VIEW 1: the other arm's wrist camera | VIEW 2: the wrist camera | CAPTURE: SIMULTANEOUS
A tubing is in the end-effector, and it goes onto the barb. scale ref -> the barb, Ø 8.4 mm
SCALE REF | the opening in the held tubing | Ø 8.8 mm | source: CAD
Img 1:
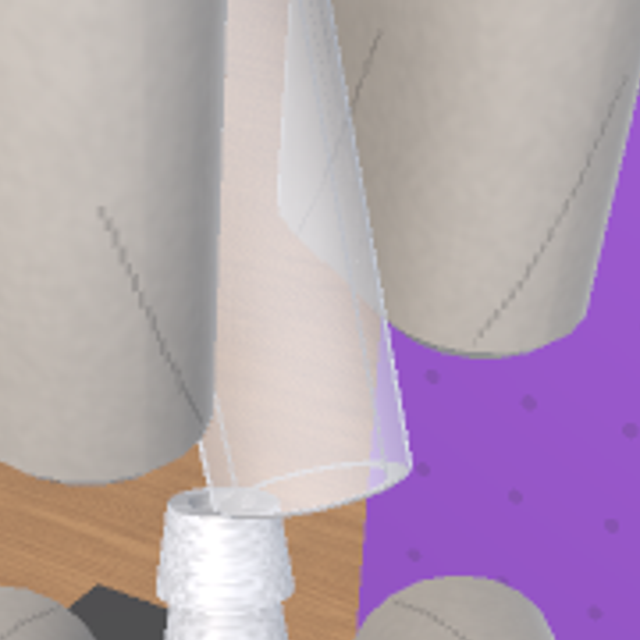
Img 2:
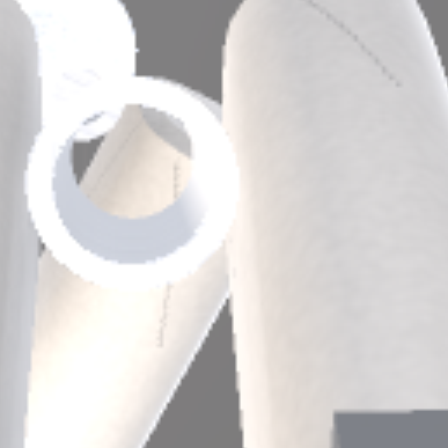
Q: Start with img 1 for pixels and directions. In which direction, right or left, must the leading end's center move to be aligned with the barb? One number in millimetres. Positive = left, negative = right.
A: 5

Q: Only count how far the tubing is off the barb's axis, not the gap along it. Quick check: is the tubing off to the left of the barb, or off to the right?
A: It's off to the right.

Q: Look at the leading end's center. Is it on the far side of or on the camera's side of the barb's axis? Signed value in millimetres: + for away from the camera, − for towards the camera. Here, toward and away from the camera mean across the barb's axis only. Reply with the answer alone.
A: -2

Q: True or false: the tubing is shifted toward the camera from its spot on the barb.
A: True

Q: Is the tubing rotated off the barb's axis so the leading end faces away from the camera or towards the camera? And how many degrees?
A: towards, 3°

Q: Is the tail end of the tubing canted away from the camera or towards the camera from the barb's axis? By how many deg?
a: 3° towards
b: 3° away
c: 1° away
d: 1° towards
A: b

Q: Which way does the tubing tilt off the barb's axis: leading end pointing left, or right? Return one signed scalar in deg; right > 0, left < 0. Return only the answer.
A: 11

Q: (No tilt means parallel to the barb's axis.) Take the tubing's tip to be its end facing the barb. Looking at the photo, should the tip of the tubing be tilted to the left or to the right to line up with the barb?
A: To the left.
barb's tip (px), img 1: [223, 501]
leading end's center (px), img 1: [312, 489]
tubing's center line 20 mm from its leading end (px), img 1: [238, 121]
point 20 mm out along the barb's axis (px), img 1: [214, 137]
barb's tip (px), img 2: [80, 96]
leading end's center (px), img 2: [132, 157]
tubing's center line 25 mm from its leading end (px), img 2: [132, 182]
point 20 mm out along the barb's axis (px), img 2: [120, 147]
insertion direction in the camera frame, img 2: [-0.17, -0.17, 0.97]
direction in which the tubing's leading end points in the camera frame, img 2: [-0.02, -0.03, 1.00]
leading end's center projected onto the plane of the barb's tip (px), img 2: [129, 153]
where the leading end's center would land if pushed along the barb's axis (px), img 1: [312, 510]

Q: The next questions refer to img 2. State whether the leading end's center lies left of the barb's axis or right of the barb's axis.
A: right

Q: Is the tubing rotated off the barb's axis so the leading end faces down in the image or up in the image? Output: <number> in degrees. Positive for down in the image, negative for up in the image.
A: 8

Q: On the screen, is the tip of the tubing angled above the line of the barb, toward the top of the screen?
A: No
